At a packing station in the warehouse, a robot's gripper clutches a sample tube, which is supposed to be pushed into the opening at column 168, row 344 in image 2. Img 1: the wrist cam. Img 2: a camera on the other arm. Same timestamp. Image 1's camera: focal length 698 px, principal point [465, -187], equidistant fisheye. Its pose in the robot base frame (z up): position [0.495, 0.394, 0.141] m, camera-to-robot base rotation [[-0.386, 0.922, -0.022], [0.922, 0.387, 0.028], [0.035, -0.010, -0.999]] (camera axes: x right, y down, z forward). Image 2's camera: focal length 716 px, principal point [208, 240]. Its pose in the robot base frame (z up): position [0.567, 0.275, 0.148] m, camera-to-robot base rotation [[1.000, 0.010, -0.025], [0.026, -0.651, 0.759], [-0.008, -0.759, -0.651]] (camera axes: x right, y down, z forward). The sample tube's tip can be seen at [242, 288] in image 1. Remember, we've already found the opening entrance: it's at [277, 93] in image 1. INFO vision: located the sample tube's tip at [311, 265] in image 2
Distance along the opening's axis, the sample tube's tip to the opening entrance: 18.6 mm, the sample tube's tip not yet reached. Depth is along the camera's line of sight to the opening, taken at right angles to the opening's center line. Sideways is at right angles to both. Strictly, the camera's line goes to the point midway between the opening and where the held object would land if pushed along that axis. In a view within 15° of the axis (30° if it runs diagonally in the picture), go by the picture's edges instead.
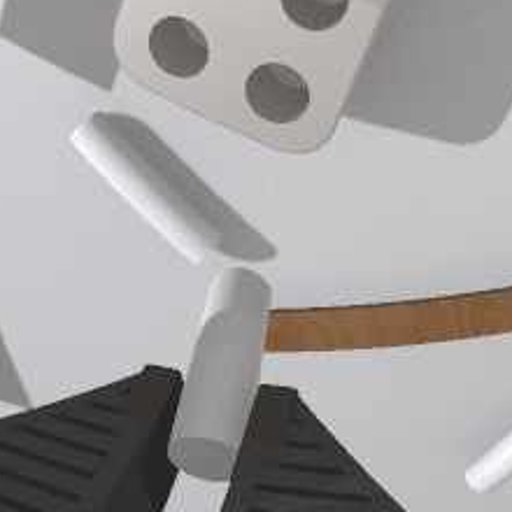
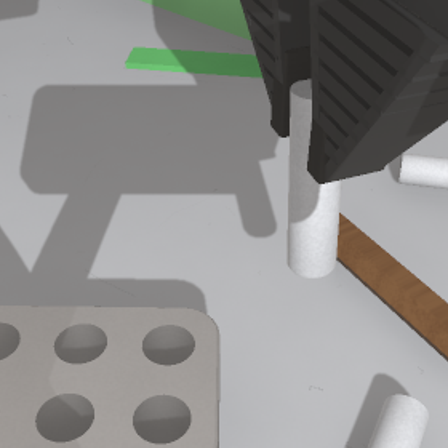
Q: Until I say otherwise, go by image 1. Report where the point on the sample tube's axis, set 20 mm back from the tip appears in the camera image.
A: [227, 360]
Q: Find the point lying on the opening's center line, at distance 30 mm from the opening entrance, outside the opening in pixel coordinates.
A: [233, 167]
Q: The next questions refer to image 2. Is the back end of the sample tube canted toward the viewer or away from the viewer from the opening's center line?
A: away
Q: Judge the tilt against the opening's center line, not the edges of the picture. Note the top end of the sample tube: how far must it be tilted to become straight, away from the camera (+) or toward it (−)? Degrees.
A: -5.9°
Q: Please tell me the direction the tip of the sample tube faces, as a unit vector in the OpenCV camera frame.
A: [0.05, 0.82, 0.57]
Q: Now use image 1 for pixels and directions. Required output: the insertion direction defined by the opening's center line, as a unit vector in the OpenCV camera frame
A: [-0.03, 0.01, 1.00]
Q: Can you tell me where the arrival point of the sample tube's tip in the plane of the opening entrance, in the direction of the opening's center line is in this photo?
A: [264, 234]
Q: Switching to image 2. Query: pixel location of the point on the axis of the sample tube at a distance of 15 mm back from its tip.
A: [313, 208]
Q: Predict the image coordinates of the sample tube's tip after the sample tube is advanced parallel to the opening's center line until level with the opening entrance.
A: [304, 322]
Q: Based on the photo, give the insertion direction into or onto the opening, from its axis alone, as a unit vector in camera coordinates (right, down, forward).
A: [0.01, 0.76, 0.65]
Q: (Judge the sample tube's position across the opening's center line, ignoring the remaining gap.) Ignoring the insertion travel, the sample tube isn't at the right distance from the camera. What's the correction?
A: Bring it closer to the camera.
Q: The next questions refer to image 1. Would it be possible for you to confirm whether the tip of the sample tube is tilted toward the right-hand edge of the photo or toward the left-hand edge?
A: It is tilted toward the left-hand edge.
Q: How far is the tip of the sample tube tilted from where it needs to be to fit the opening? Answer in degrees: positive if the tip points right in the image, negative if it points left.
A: -5.8°
